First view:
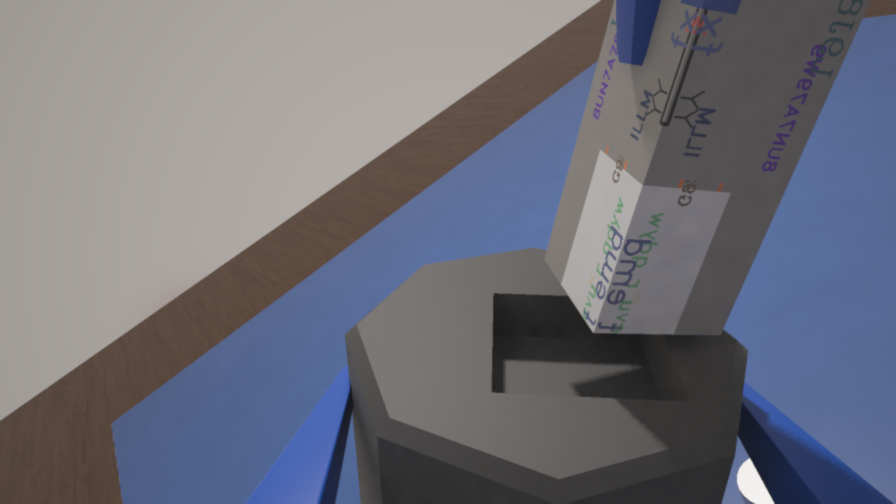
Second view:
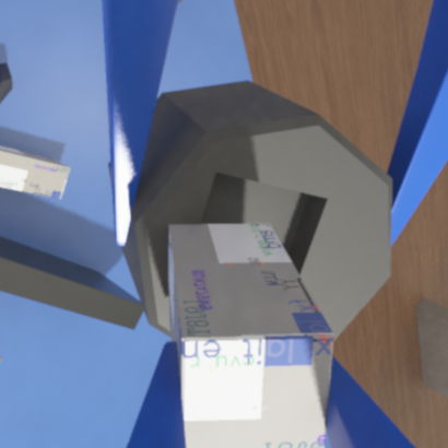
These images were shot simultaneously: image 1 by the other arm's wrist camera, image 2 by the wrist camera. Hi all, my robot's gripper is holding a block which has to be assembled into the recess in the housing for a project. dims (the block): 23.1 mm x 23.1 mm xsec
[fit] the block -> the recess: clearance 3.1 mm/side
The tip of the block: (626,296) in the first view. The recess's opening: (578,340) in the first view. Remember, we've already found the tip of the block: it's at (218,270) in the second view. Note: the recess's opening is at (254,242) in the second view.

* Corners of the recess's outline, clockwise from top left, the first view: (493,293), (648,298), (689,401), (491,392)
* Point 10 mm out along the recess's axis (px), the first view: (584,289)
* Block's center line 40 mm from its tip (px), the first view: (706,68)
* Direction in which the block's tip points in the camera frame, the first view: [-0.16, 0.87, 0.46]
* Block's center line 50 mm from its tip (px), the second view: (249,381)
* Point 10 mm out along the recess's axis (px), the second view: (267,258)
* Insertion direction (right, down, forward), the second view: [-0.22, -0.36, 0.91]
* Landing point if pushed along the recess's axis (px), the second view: (212,262)
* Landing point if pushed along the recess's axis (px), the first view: (622,319)
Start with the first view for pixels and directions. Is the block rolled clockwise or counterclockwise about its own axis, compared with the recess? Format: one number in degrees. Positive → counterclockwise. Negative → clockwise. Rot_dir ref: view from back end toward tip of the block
16
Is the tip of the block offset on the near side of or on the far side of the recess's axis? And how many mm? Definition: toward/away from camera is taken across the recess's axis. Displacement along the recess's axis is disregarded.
Far side, 8.7 mm
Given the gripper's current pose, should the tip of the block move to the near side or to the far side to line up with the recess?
Near side
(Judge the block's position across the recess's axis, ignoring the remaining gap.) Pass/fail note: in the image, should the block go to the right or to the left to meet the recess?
To the left
